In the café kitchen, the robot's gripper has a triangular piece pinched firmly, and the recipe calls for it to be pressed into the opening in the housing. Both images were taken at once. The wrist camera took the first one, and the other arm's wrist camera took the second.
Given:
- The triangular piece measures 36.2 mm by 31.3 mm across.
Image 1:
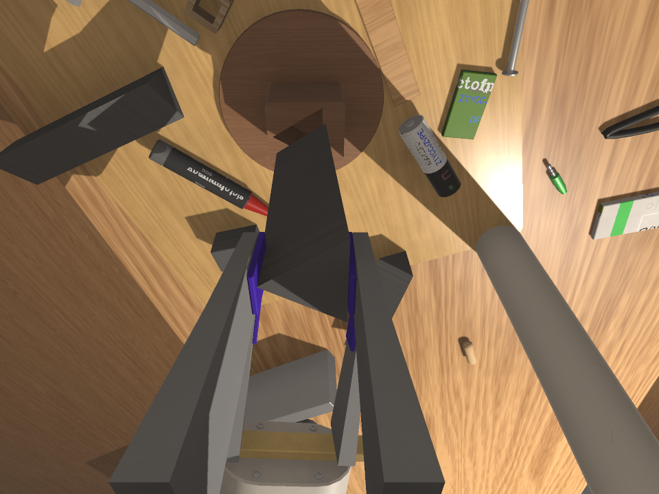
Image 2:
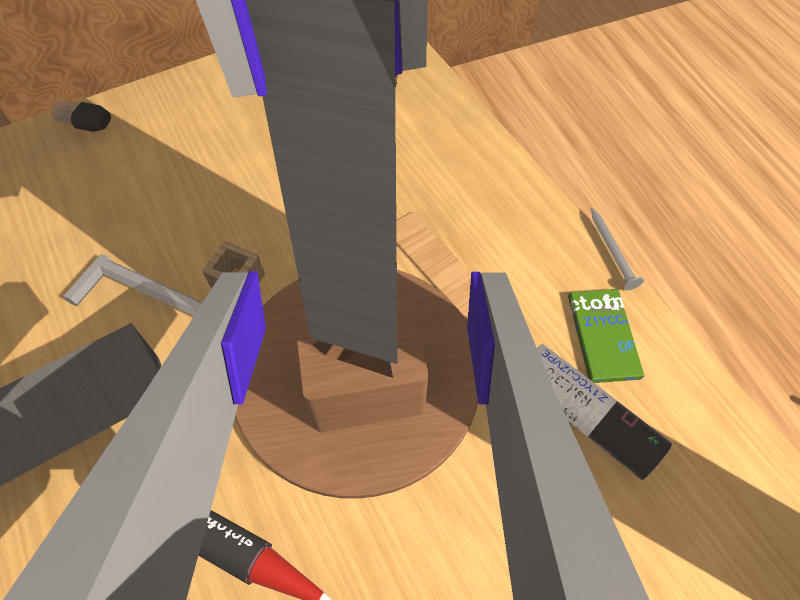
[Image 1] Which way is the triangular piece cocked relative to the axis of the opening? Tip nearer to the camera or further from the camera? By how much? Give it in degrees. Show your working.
If it were straight, the triangular piece would be seen about 26° from end-on
It's seen about 19° from end-on
Its tail end leans 26 - 19 = 7° nearer to the camera, so its tip points further from the camera
So: 7 deg further
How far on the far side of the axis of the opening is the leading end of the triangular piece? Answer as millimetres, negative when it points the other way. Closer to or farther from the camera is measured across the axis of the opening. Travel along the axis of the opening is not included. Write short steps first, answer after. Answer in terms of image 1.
Image 1: tip at (309, 152), opening at (306, 136)
Image 2: tip at (363, 330), opening at (359, 340)
Let g be the gap along the axis, d the offset away from image 1's camera, and s the offset to the right in image 1
s ≈ 2.2 mm
In image 1 it looks 9.6 mm out along the axis: 0.41 g + 0.91 d - 0.01 s = 9.6
In image 2 it looks 3.9 mm out along the axis: 0.45 g - 0.89 d - 0.01 s = 3.9
Solving: g = 15.7 mm, d = 3.5 mm
So: +3.5
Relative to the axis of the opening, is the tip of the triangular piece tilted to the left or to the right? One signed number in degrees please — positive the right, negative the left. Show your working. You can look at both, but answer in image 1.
Tip at (309, 152)
50 mm back along its center line: (311, 183)
If it were straight, that would be at (309, 194)
The difference has a component of 1.9 px to the right
At about 1.86 px/mm, that's 1.9 / 1.86 = 1.0 mm
Its tail end leans asin(1.0 / 50) = 1° that way, so its tip points to the left
So: -1
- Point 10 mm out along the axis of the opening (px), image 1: (305, 143)
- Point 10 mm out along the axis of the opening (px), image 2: (357, 329)
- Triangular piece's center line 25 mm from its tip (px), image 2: (360, 290)
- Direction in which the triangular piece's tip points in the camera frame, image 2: [0.00, 0.62, 0.78]
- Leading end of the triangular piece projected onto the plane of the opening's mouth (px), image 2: (365, 347)
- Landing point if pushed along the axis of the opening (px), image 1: (309, 141)
